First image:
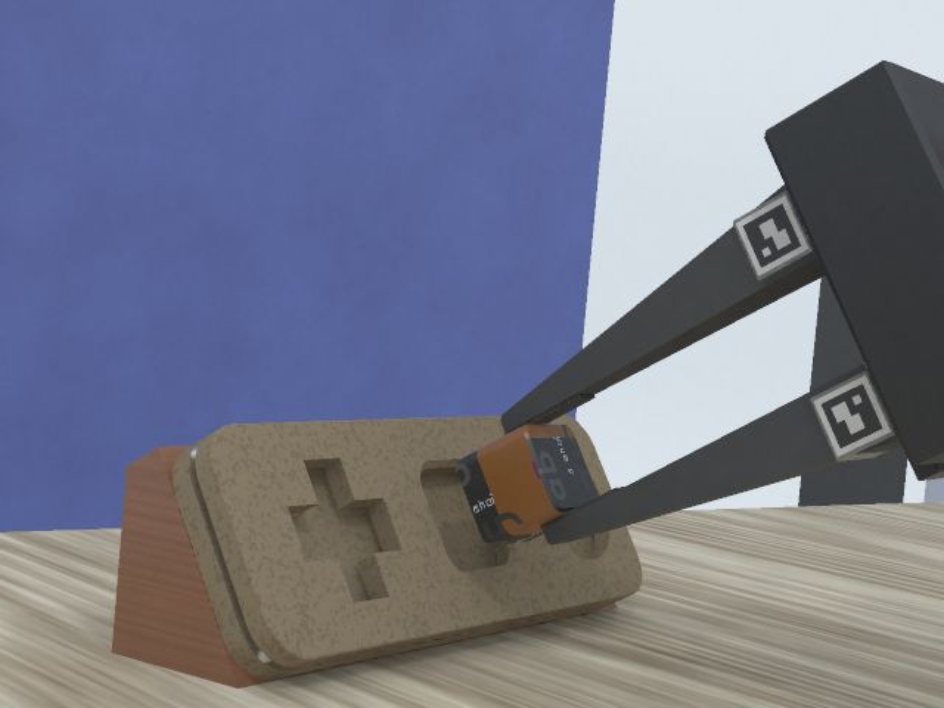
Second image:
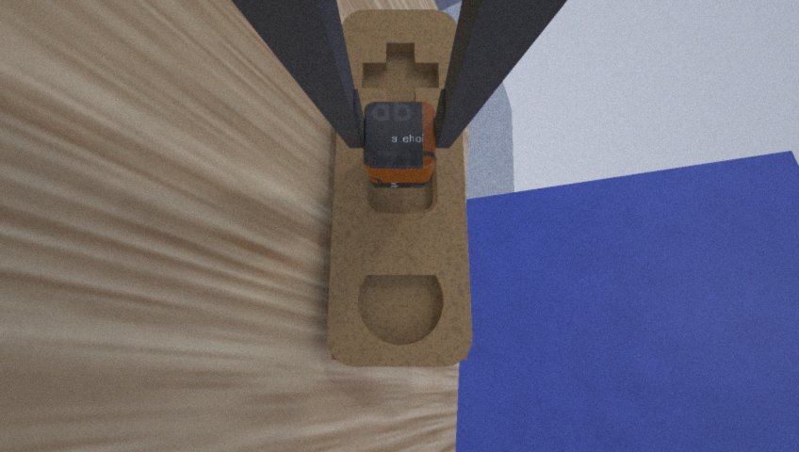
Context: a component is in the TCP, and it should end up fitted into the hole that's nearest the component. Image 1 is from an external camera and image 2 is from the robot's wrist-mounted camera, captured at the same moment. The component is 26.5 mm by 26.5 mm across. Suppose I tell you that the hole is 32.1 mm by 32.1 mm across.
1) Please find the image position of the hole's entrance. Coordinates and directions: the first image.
(469,515)
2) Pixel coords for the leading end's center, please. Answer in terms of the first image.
(492,501)
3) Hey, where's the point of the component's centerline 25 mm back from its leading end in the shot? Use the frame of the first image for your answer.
(560,467)
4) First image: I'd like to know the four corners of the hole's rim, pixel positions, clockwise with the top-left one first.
(418,467), (481,462), (519,561), (456,571)
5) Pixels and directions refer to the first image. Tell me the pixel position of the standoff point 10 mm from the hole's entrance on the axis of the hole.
(495,501)
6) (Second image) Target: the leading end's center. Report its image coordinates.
(399,160)
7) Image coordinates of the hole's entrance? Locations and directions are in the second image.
(400,178)
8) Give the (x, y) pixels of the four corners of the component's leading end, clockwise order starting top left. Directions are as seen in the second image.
(372,134), (426,134), (427,186), (371,186)
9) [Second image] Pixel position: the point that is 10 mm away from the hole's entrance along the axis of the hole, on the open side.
(400,170)
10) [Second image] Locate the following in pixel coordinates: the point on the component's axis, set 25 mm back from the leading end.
(399,134)
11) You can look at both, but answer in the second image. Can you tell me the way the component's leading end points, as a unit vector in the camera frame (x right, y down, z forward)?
[0.00, 0.18, 0.98]
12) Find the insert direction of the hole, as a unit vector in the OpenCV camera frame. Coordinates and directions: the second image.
[0.00, 0.21, 0.98]
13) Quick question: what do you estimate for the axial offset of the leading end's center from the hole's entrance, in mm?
11.9 mm
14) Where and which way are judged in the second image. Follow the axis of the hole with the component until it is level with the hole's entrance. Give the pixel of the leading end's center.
(399,170)
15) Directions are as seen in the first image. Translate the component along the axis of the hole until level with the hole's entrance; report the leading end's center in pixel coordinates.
(461,517)
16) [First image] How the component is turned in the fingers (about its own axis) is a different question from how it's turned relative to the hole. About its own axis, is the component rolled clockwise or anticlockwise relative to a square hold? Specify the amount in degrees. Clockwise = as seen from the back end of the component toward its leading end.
0°
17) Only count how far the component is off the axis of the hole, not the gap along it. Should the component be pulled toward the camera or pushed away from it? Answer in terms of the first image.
pushed
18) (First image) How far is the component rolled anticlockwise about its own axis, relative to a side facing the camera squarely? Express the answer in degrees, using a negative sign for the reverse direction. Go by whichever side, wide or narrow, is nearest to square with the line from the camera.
-12
